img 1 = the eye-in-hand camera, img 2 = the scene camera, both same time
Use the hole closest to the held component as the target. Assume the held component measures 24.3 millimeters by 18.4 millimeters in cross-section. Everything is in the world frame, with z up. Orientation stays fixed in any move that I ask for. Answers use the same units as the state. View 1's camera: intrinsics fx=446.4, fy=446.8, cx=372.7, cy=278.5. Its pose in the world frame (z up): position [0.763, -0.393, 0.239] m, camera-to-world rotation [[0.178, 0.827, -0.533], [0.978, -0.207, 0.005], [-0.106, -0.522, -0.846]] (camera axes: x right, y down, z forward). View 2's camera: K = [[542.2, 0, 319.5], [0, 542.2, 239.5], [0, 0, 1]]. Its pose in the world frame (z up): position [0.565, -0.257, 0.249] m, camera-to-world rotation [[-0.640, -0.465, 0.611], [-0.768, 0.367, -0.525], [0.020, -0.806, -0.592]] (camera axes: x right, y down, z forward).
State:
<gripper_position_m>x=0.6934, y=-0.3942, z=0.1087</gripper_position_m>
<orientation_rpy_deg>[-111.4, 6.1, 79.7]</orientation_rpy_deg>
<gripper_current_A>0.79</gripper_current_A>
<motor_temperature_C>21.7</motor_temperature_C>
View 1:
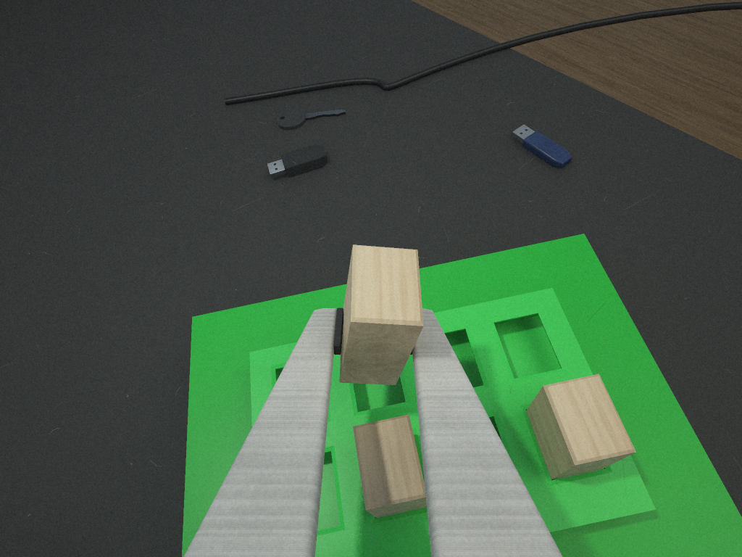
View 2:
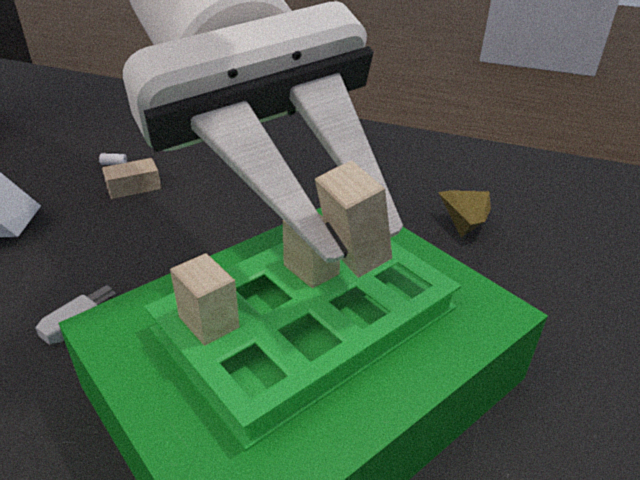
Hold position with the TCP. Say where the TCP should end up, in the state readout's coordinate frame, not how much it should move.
x=0.6934, y=-0.3942, z=0.1087
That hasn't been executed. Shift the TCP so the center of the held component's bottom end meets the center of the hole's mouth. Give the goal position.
x=0.6916, y=-0.3942, z=0.0781
